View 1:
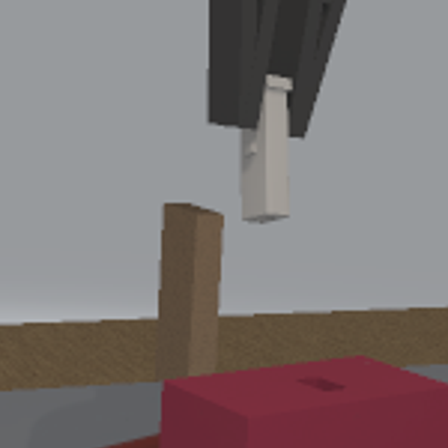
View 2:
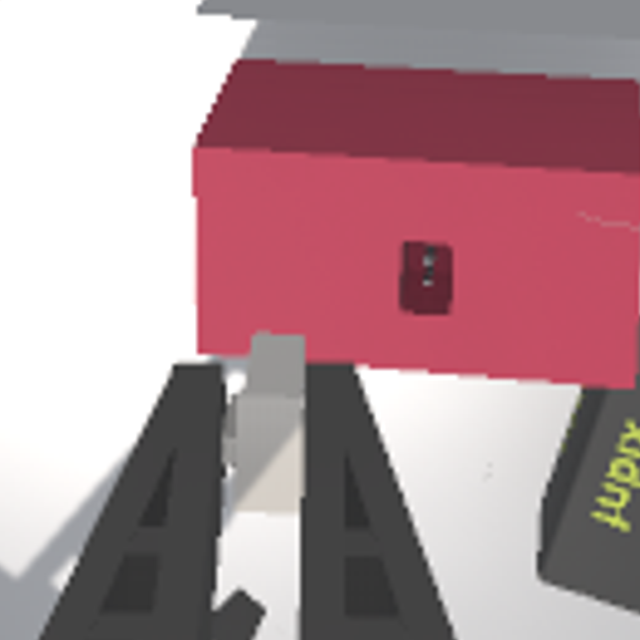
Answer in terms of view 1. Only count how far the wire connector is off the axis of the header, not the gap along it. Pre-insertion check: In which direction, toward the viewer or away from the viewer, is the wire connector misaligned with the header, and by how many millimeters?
Toward the viewer, 3.9 mm

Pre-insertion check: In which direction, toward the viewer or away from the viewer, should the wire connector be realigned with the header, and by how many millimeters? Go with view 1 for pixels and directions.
Away from the viewer, 3.9 mm

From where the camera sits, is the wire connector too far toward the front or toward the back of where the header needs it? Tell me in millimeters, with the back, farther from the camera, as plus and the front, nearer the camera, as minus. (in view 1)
-3.9 mm

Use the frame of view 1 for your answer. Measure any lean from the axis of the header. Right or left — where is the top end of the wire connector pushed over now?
It is pushed over to the left.

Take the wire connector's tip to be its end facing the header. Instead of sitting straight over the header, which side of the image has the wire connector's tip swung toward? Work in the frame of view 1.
Right

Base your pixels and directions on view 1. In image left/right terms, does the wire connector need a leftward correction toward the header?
No

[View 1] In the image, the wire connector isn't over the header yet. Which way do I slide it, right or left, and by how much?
Right, 11.6 mm

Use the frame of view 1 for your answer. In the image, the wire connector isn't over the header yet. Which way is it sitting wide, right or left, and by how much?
Left, 11.6 mm

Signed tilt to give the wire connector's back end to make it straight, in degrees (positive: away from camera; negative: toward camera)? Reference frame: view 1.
-17.0°
